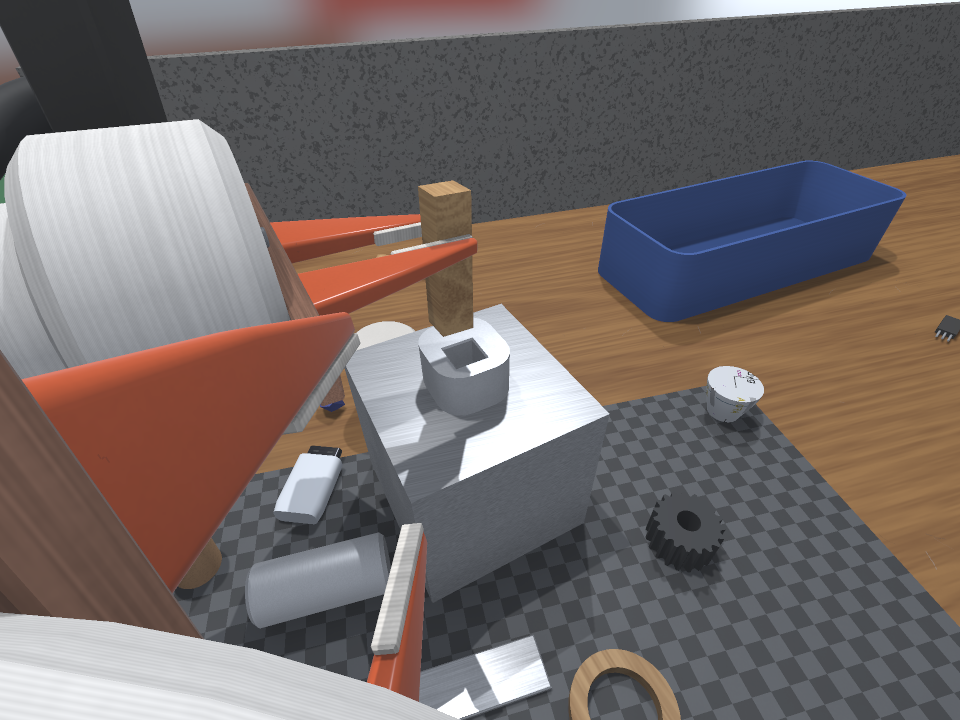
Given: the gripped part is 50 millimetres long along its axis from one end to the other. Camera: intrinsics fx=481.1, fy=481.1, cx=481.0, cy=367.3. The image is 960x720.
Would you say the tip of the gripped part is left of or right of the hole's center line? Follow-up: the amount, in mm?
Left, 5 mm
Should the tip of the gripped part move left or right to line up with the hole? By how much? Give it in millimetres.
Right, 5 mm
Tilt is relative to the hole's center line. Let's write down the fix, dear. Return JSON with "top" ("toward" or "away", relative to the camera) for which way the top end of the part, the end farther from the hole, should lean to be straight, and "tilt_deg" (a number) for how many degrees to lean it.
{"top": "toward", "tilt_deg": 5}
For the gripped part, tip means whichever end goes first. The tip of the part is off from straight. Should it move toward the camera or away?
away
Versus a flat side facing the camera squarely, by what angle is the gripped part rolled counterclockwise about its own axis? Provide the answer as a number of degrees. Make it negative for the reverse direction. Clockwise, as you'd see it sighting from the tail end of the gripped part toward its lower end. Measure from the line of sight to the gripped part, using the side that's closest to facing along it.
25
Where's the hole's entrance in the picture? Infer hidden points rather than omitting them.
[464, 352]
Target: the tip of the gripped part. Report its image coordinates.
[450, 324]
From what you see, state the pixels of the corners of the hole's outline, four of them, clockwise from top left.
[443, 348], [471, 338], [486, 356], [456, 367]
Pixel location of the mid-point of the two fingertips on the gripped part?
[460, 231]
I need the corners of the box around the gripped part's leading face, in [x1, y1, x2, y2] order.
[428, 313, 473, 337]
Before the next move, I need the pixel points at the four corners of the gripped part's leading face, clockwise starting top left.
[428, 321], [458, 313], [473, 327], [443, 337]
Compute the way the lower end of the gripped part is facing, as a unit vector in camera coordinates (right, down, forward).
[0.00, 0.80, 0.60]
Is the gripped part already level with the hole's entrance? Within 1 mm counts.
No
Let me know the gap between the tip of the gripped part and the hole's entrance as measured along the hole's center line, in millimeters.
14 mm
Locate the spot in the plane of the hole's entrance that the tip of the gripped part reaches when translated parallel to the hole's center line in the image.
[453, 352]
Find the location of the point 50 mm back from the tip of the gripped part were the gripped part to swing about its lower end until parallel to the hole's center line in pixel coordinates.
[440, 195]
